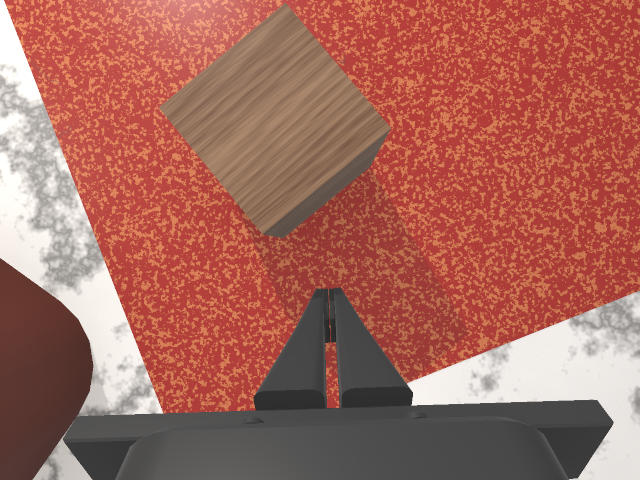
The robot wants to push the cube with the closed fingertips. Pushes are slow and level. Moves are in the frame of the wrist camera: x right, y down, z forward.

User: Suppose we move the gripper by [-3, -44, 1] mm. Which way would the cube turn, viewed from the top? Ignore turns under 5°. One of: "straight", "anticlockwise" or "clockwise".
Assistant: anticlockwise
